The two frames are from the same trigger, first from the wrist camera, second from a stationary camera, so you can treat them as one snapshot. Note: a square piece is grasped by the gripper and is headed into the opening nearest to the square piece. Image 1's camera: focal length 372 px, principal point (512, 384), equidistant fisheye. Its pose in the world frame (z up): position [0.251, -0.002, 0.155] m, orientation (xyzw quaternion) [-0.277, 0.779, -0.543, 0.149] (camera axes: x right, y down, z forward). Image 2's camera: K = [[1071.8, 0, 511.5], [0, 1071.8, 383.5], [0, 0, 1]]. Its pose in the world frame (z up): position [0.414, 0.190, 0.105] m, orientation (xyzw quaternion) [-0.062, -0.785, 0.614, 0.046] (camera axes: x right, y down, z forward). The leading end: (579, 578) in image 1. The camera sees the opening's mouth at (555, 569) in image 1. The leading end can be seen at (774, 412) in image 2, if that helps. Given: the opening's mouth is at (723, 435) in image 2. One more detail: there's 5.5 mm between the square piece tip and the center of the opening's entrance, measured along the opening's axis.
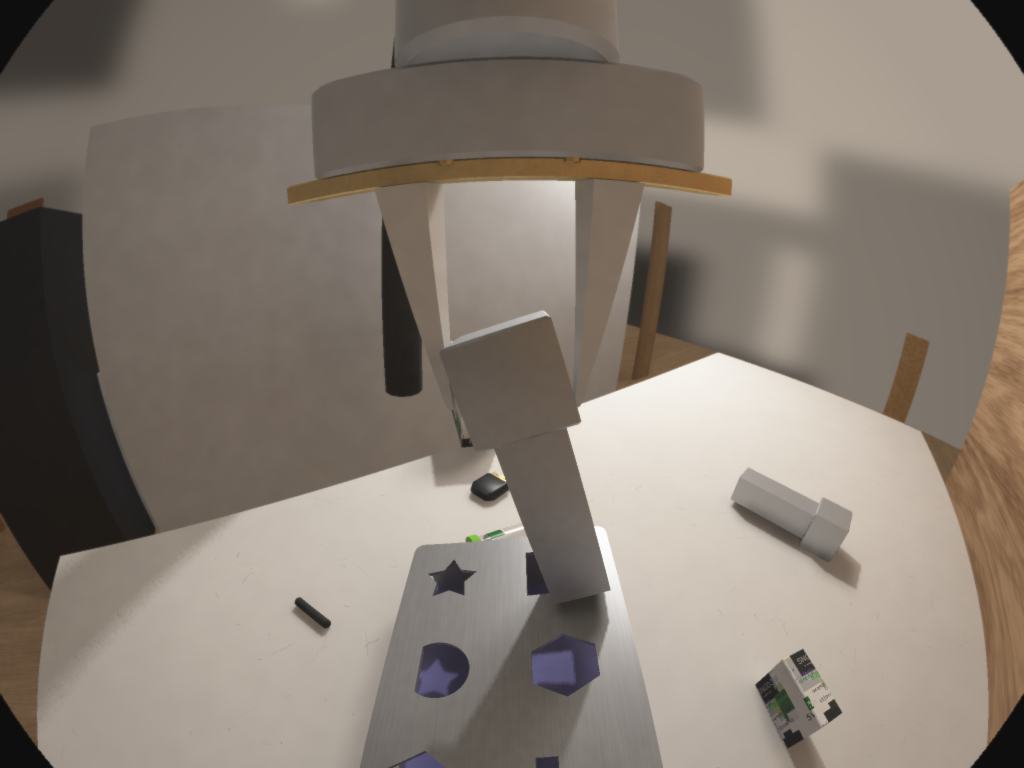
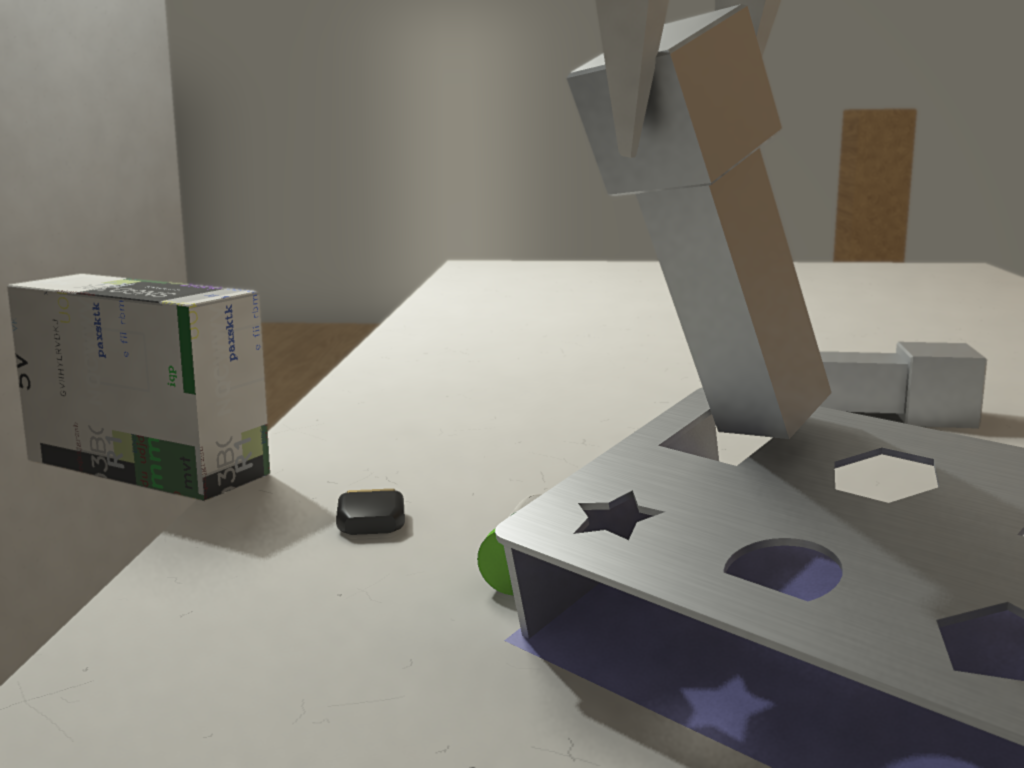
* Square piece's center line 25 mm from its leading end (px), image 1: (567, 540)
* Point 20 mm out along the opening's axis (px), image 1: (551, 543)
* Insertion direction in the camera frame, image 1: [0.16, 0.92, 0.36]
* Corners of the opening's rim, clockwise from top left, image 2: (657, 445), (711, 407), (788, 424), (736, 465)
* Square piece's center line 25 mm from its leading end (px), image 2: (752, 343)
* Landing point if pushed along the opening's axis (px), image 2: (775, 428)
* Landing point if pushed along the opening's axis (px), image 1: (579, 585)

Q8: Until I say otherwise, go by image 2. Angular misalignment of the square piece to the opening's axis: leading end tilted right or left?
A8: Right

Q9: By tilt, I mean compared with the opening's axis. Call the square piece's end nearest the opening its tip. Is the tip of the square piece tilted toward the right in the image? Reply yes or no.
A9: yes

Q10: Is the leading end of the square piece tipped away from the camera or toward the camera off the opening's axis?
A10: Away

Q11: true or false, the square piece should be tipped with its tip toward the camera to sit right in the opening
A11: true
